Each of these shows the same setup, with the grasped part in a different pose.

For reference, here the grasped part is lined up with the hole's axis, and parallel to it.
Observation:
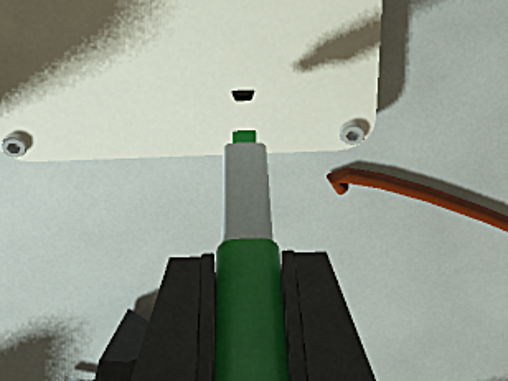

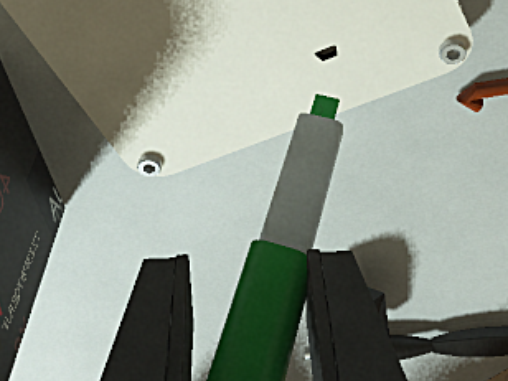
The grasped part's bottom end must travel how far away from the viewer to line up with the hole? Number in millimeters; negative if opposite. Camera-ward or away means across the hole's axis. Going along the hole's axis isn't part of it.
3

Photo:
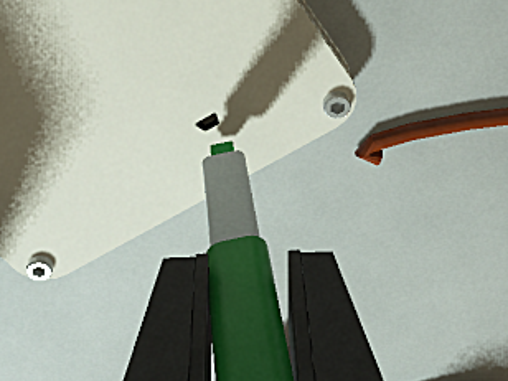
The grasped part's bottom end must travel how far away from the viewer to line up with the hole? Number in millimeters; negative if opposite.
-5

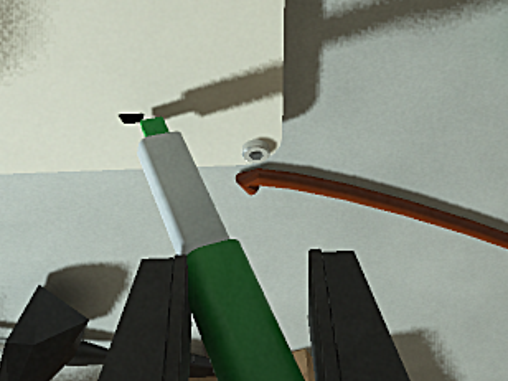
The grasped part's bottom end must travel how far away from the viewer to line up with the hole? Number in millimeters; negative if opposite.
1

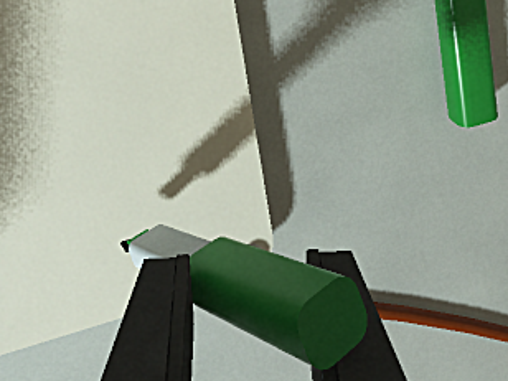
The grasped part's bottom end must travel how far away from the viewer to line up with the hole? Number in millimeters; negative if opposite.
5

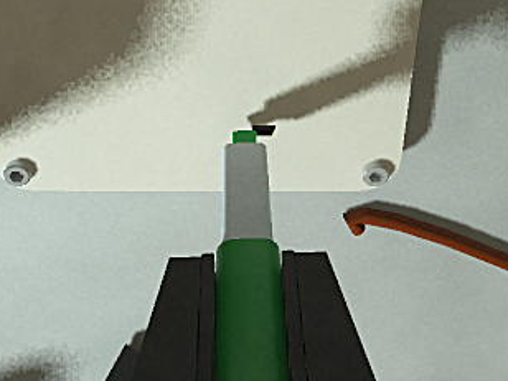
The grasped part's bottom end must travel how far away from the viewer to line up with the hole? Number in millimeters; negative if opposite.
1

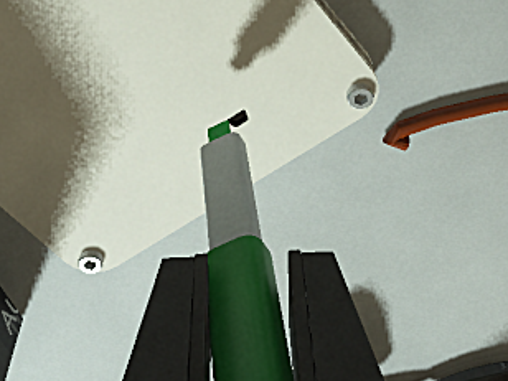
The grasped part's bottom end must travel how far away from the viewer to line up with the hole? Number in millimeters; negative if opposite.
5

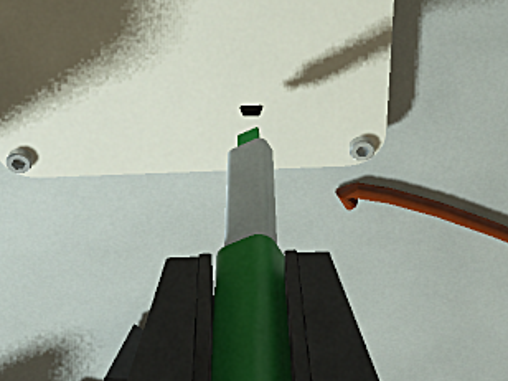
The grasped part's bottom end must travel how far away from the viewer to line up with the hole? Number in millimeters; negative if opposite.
2
